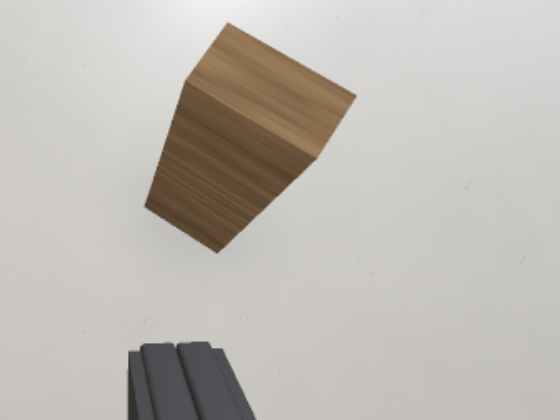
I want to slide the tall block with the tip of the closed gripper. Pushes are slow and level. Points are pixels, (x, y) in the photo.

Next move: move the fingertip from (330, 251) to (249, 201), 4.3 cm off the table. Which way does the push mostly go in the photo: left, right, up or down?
left

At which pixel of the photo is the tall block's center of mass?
(221, 166)

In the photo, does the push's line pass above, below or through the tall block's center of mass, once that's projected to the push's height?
Through it

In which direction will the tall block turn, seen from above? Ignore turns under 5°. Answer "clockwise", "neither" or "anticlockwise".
neither
